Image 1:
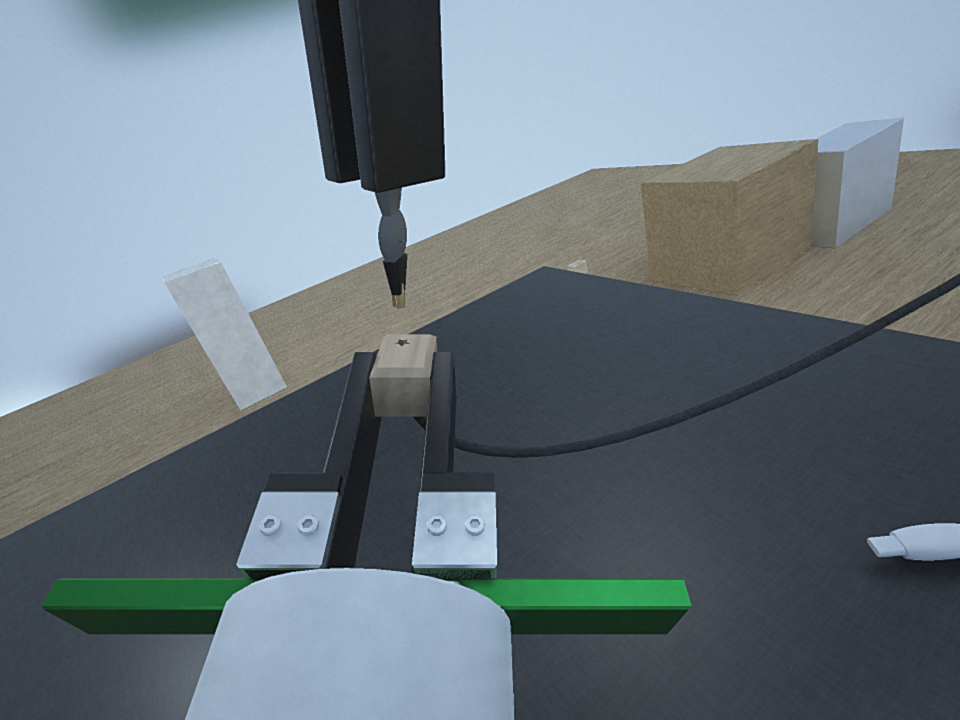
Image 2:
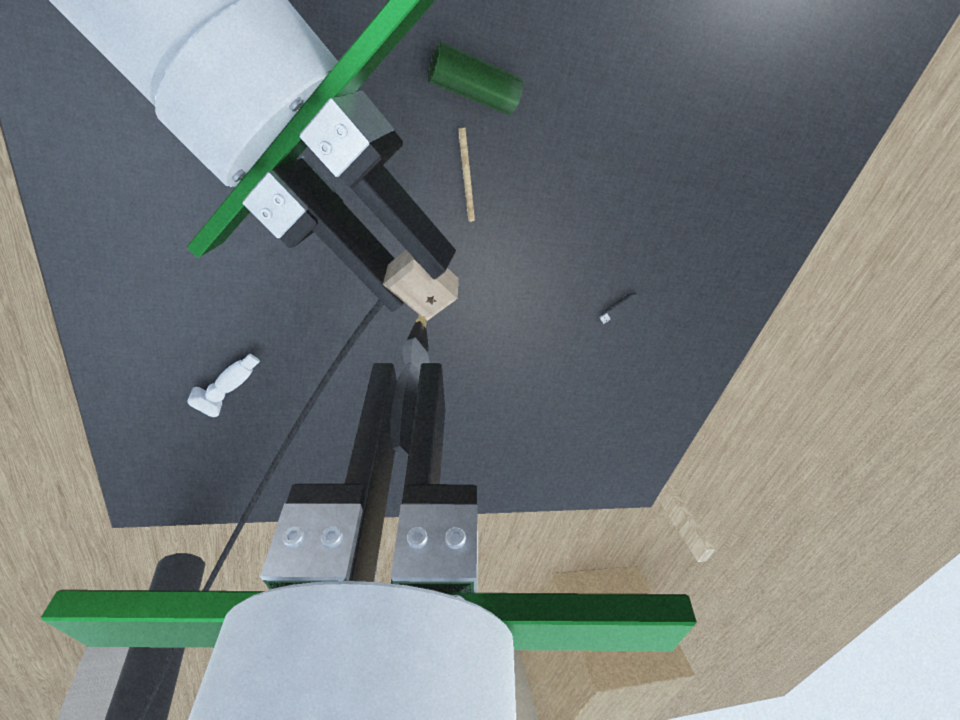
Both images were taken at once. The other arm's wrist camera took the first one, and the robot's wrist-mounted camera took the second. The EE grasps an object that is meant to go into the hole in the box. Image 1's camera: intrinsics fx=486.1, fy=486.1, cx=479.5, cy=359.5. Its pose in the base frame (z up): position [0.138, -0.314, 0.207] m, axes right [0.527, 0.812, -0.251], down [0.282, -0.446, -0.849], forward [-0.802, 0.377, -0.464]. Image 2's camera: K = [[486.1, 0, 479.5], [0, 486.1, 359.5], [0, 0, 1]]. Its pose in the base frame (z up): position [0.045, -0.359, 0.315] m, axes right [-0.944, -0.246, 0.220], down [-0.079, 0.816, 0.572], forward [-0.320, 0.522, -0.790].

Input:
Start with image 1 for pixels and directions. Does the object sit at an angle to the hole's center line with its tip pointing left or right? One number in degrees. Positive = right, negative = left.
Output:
0.0

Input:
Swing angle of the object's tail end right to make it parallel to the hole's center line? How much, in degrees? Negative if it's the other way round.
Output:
0.0

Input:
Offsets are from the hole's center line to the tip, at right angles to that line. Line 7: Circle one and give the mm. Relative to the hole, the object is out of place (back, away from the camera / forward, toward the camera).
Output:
Forward, toward the camera, 2.7 mm

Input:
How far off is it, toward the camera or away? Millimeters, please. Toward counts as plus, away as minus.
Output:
+2.7 mm

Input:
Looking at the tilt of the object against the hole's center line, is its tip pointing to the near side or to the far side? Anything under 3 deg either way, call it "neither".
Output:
neither

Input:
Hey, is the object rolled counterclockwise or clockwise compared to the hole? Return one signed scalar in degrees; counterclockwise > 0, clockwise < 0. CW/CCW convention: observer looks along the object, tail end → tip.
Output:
-13.6

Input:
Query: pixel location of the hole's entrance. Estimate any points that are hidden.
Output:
x=402, y=342

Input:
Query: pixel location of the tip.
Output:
x=399, y=306

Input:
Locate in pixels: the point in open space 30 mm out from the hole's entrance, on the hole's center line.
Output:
x=393, y=247

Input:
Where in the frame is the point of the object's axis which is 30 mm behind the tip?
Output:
x=389, y=200

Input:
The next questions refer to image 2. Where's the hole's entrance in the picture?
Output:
x=430, y=300

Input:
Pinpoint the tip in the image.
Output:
x=421, y=318

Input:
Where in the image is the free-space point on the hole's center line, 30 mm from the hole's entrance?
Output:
x=424, y=352

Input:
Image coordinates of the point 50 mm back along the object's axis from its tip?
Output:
x=406, y=425

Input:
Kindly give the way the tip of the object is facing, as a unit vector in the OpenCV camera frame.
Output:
[0.00, -0.69, 0.73]

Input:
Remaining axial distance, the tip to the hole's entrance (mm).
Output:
13.4 mm

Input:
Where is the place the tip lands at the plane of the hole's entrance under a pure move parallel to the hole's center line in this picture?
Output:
x=424, y=297

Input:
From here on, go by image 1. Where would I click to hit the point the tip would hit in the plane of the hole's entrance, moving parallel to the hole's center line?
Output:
x=403, y=346
